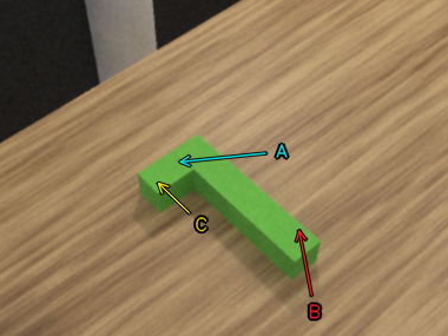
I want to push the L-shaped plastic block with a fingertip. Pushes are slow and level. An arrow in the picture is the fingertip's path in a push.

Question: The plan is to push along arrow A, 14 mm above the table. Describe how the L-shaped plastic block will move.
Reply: It slides, and turns counterclockwise by about 20° (seen from above).
